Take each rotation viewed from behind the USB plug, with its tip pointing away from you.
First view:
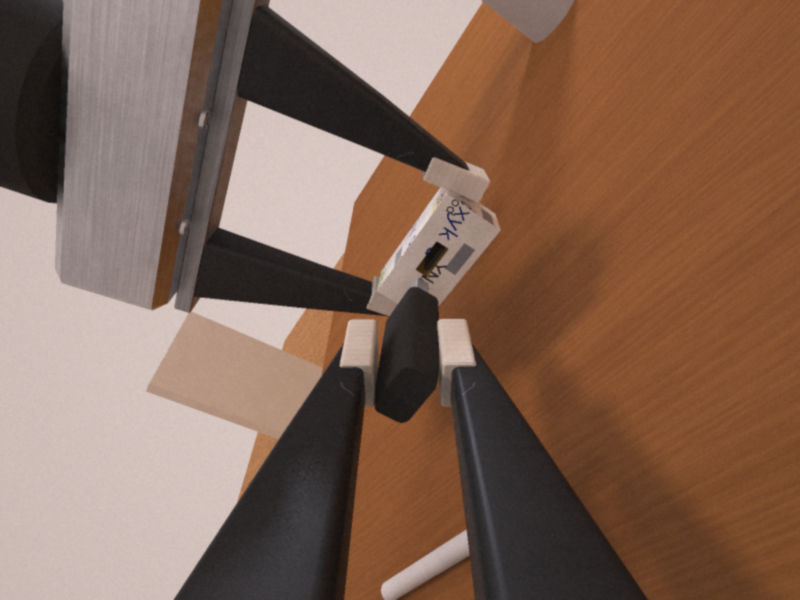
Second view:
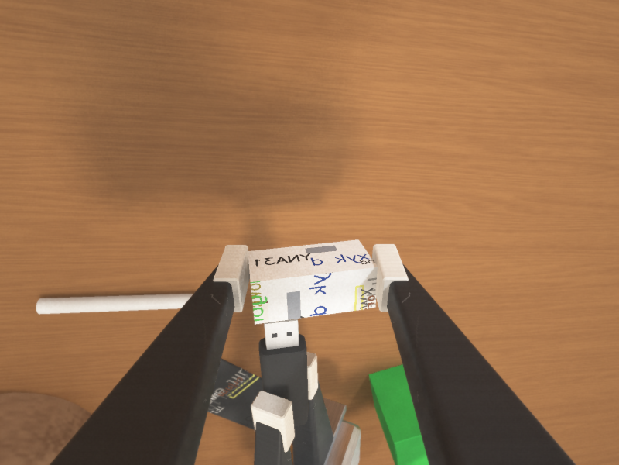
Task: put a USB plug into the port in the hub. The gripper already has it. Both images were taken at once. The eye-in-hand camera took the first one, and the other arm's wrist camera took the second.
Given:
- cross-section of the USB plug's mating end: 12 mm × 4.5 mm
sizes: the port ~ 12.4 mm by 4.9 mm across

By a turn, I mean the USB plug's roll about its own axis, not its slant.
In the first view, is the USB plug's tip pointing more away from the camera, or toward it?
Away
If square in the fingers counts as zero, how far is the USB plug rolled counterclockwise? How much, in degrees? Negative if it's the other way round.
-32
